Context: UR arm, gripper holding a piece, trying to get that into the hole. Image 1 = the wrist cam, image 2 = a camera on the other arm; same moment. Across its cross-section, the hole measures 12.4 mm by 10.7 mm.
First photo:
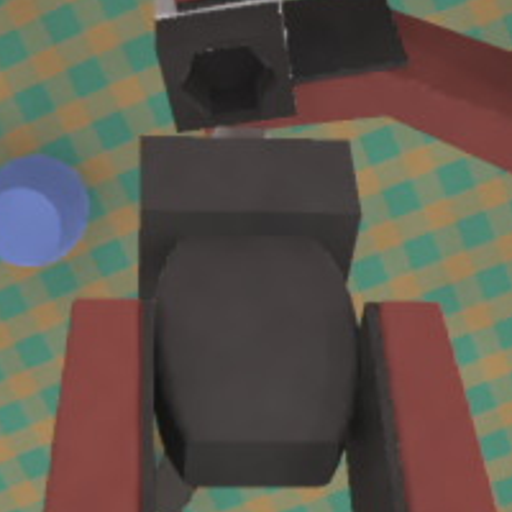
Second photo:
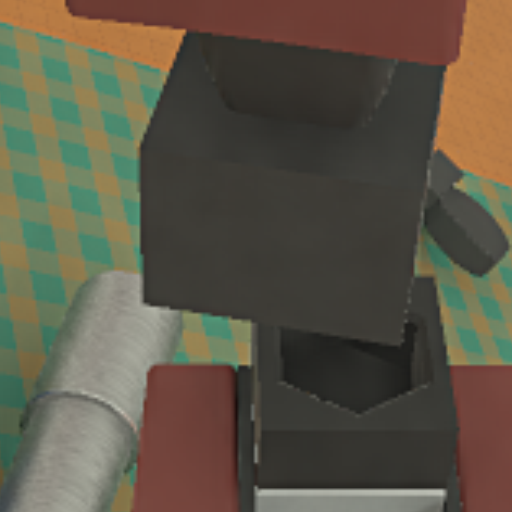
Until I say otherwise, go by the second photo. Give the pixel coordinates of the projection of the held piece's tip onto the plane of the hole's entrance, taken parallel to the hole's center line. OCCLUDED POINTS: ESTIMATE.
(291, 348)
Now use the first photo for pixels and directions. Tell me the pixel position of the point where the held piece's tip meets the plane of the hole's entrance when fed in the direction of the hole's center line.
(234, 109)
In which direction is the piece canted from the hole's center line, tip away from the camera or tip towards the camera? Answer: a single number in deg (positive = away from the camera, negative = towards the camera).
0
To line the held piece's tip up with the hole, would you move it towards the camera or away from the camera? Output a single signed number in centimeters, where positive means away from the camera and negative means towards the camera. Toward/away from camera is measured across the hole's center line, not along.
-0.45
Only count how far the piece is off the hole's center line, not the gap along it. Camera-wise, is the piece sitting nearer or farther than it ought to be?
farther
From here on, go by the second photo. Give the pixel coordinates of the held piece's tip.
(298, 260)
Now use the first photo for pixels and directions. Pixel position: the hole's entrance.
(228, 83)
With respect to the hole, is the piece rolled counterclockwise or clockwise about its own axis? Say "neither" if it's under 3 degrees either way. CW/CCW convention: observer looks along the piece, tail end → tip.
clockwise
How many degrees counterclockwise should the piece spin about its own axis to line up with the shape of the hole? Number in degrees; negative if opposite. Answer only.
+13
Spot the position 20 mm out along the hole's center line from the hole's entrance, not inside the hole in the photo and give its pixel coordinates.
(236, 190)
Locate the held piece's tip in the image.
(238, 155)
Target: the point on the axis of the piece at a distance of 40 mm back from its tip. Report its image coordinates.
(257, 414)
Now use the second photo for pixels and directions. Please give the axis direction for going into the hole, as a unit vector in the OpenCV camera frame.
[0.00, 0.61, 0.80]
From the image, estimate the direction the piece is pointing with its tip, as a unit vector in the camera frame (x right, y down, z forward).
[0.00, 0.61, 0.80]
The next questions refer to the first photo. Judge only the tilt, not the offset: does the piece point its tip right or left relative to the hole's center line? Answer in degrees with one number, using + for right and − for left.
0
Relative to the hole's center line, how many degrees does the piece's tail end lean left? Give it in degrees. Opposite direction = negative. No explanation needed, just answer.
0
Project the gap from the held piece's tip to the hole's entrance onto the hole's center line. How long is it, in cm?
0.90 cm
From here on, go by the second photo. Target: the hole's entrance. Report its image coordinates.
(352, 348)
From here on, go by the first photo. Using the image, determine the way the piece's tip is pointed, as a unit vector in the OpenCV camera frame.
[-0.02, -0.83, 0.56]
